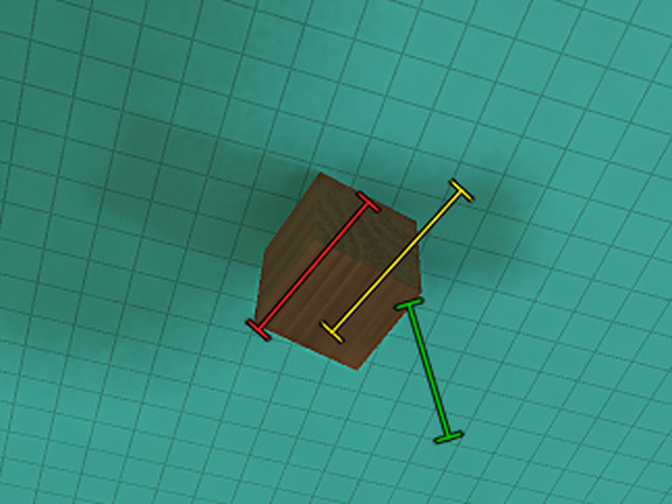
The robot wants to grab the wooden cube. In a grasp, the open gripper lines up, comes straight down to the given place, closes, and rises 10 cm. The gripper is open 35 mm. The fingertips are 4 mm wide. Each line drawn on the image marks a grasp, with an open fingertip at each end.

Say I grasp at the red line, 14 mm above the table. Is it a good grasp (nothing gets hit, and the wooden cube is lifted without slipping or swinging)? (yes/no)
yes
